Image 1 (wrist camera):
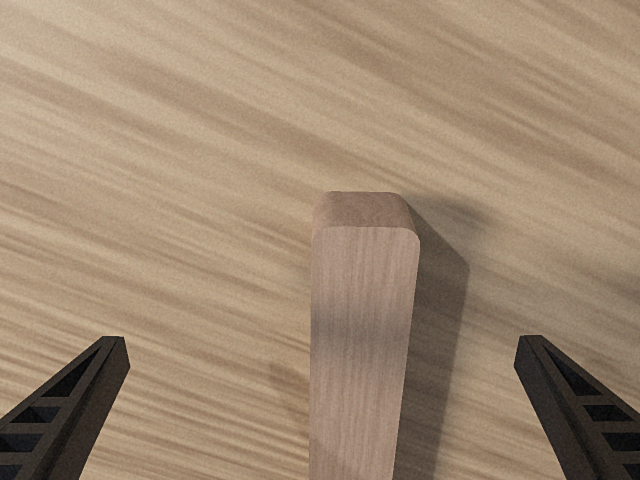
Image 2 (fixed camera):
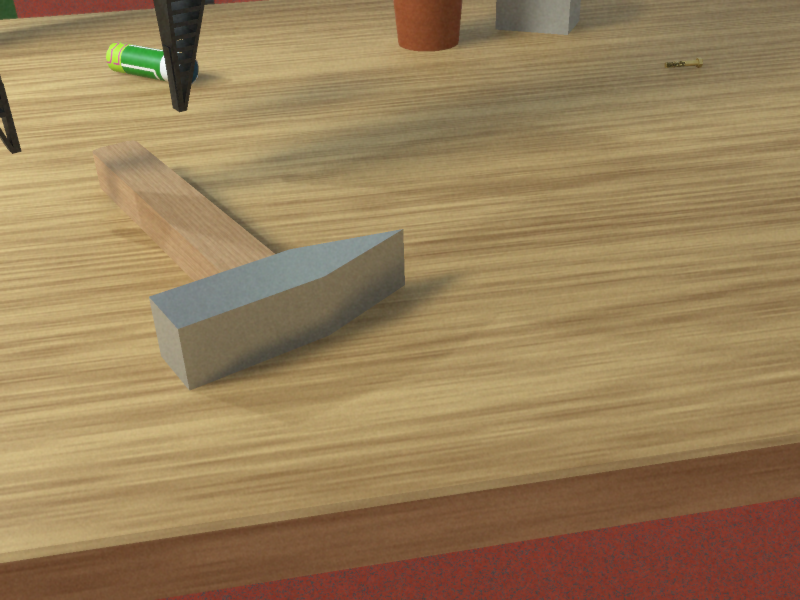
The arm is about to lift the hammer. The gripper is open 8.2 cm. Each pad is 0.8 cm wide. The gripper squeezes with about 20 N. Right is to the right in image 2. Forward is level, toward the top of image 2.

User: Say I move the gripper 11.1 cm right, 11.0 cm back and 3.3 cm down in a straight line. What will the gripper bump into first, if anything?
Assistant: The hammer
